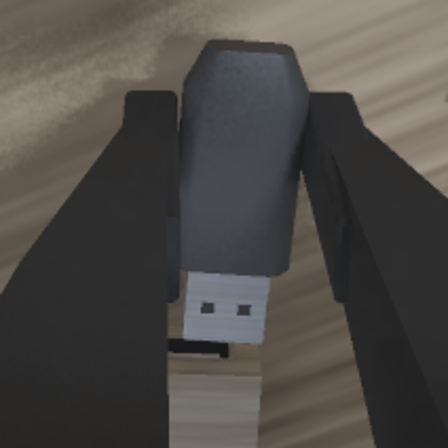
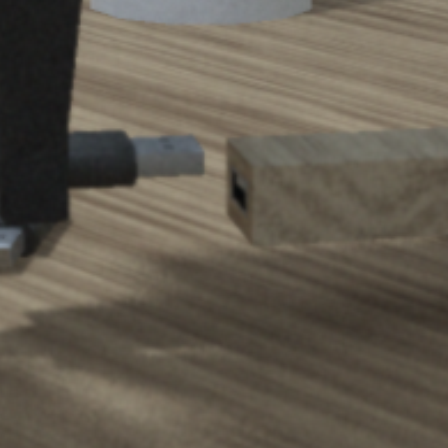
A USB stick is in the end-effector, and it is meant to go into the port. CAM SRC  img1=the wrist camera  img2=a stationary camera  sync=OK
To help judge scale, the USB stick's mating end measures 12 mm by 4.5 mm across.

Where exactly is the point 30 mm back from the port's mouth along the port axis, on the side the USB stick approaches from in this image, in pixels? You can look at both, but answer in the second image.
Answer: (67, 200)
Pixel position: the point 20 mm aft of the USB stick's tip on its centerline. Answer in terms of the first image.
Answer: (233, 213)
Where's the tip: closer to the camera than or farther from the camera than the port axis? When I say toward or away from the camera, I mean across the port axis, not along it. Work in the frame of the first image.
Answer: Closer
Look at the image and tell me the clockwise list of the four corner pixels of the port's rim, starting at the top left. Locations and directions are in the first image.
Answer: (148, 337), (228, 340), (229, 358), (148, 355)
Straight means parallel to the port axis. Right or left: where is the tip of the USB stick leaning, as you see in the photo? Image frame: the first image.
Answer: left
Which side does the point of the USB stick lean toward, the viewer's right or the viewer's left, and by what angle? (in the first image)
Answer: The viewer's left, 2°
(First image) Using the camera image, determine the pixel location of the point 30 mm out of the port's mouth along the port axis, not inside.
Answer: (197, 171)
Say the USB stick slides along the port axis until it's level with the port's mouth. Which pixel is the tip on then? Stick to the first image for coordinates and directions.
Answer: (219, 370)
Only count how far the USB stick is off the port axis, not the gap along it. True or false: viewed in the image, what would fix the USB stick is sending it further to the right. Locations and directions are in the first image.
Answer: False
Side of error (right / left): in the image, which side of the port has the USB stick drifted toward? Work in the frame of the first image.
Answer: Right
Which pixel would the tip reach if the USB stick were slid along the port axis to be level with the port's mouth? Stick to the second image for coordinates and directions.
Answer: (233, 153)
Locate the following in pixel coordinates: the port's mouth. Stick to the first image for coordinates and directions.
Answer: (188, 348)
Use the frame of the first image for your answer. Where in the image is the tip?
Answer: (221, 334)
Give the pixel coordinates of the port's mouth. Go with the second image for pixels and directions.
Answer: (239, 191)
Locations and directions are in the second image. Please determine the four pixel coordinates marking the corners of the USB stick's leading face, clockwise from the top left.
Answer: (193, 134), (204, 150), (204, 175), (193, 159)
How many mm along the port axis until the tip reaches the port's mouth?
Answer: 6 mm
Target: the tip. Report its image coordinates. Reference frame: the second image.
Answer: (199, 154)
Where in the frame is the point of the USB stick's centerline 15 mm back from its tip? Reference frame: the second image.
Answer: (113, 158)
